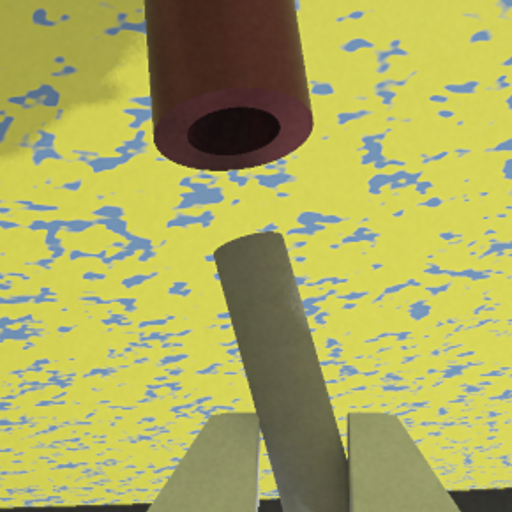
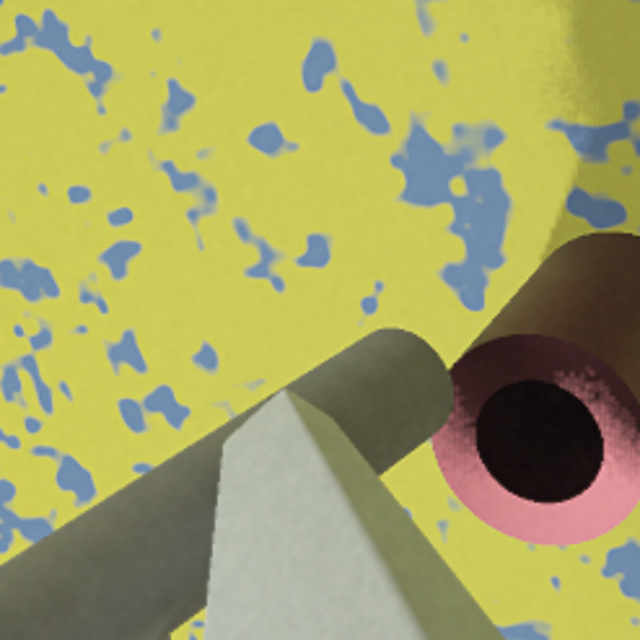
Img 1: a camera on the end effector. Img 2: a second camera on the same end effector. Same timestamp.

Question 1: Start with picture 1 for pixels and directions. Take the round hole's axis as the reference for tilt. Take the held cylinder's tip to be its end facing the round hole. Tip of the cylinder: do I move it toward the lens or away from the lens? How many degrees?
Away from the lens, 7.2°

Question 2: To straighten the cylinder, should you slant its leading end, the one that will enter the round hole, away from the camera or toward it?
away

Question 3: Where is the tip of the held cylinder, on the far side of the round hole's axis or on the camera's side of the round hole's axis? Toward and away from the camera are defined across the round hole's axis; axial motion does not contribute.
far side

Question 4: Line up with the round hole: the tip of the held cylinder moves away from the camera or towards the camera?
towards

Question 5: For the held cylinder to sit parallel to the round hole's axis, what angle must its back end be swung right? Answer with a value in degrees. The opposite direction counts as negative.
-8.4
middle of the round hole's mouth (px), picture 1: (233, 132)
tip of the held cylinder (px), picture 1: (248, 245)
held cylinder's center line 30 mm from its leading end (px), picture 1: (303, 443)
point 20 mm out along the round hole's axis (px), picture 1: (249, 262)
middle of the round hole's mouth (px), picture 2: (538, 443)
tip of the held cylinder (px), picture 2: (402, 383)
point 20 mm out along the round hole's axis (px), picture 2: (473, 540)
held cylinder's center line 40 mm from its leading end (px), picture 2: (97, 593)
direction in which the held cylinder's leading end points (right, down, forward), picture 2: [0.63, -0.45, 0.64]
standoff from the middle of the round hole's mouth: 11.5 mm
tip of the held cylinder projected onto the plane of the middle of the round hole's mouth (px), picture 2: (444, 338)
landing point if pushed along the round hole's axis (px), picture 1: (240, 177)

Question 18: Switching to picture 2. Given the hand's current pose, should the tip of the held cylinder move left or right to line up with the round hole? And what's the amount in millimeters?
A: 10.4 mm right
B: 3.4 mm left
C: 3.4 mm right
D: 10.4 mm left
A
